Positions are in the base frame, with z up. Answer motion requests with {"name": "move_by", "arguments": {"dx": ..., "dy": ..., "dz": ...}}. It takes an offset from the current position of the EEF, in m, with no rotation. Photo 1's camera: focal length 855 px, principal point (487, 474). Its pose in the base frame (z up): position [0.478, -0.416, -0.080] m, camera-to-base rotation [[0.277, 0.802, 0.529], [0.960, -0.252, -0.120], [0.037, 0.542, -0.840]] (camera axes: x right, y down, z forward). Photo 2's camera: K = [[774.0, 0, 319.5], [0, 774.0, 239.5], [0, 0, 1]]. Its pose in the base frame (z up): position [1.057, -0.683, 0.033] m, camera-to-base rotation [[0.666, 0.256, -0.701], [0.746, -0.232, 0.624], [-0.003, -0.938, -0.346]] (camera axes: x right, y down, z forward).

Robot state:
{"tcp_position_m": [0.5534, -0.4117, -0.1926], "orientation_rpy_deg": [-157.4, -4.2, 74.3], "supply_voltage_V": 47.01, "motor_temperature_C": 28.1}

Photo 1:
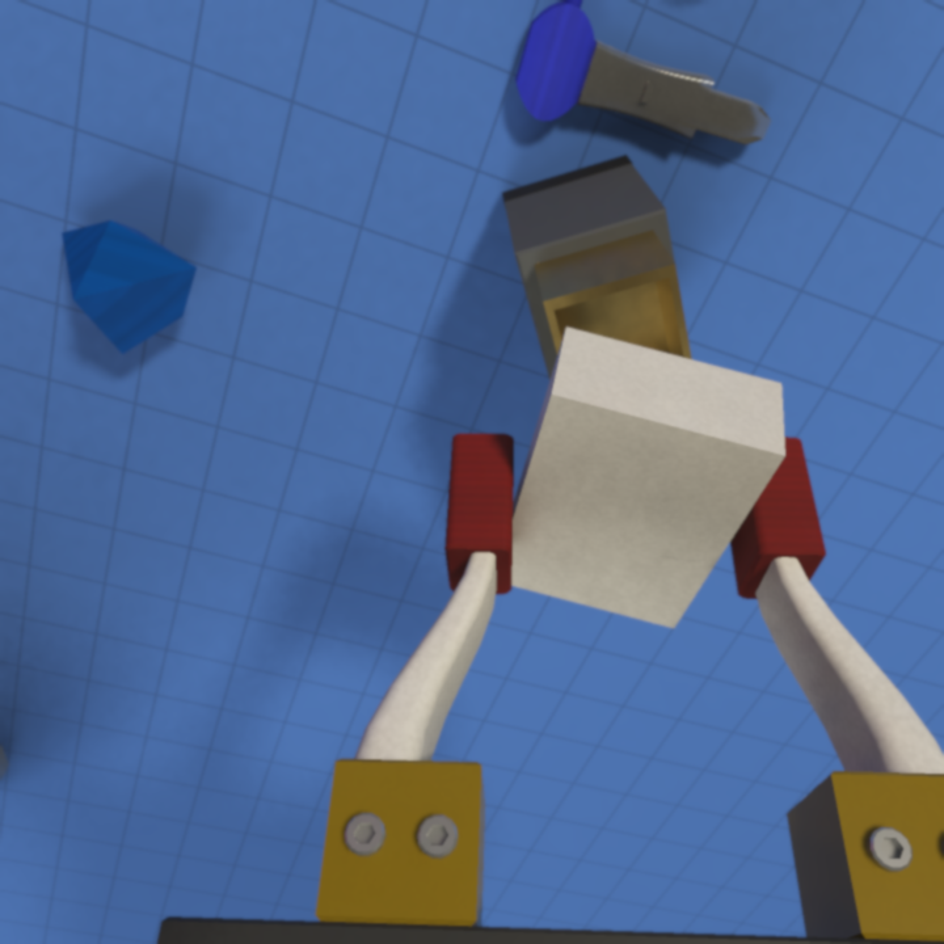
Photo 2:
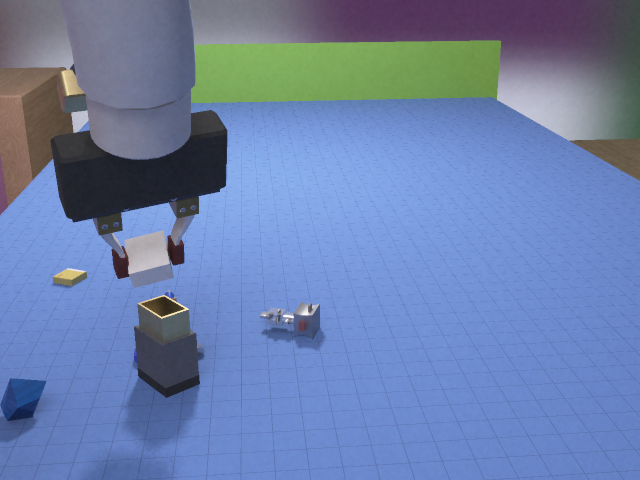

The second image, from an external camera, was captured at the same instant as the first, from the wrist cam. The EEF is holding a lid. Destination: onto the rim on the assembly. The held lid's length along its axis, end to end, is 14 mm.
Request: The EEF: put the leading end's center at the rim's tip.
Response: {"name": "move_by", "arguments": {"dx": 0.0038, "dy": 0.0053, "dz": -0.0349}}
